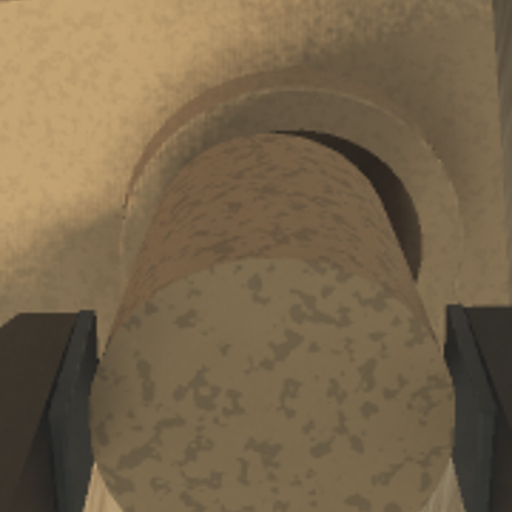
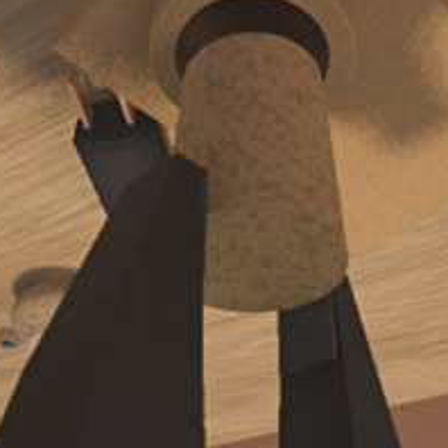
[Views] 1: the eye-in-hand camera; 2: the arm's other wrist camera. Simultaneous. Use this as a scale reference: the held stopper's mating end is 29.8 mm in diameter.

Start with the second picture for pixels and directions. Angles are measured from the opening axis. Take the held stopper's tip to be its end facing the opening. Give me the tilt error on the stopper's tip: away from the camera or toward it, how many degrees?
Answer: Toward the camera, 3°

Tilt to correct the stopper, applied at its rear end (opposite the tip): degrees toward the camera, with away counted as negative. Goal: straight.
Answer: 3°

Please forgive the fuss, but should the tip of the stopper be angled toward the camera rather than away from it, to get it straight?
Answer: No

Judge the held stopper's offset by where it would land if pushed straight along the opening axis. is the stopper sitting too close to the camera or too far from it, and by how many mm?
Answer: too far from the camera, 4 mm
